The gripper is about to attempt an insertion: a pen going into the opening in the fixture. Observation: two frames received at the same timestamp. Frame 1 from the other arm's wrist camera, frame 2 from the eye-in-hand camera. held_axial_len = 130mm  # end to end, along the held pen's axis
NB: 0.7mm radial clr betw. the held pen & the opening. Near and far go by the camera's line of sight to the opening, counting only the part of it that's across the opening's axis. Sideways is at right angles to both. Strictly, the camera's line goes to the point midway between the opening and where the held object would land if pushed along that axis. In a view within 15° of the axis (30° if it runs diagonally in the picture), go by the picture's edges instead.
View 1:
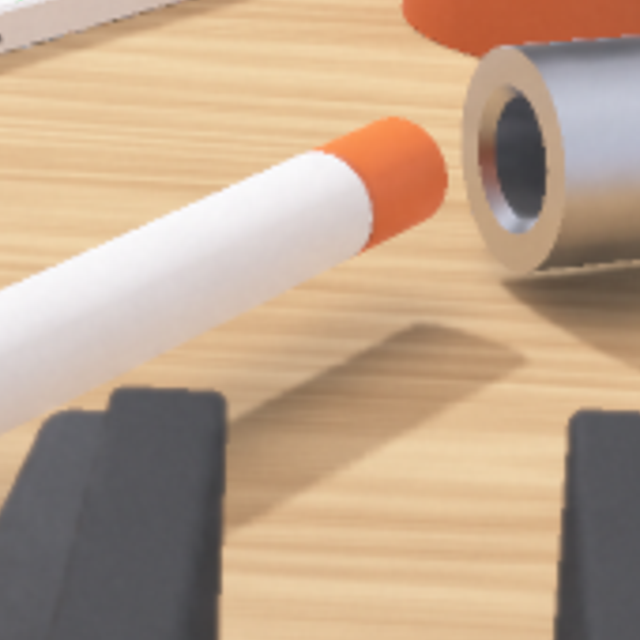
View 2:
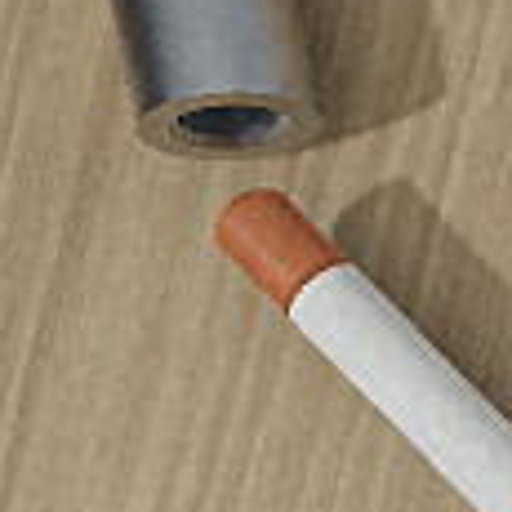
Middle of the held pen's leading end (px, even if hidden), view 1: (406, 168)
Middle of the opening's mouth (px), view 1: (511, 159)
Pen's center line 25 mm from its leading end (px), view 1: (241, 247)
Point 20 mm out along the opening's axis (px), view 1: (301, 179)
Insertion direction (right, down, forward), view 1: [0.87, -0.10, 0.49]
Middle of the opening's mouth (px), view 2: (231, 128)
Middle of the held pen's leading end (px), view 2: (244, 213)
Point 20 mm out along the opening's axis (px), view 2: (267, 297)
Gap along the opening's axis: 9.9 mm
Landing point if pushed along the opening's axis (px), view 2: (226, 129)
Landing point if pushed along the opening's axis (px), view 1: (508, 158)
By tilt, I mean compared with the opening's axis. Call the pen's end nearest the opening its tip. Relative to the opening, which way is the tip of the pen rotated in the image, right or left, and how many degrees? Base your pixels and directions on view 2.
Left, 30 degrees
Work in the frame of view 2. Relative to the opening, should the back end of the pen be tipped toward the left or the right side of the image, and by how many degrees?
Toward the left side, 30 degrees
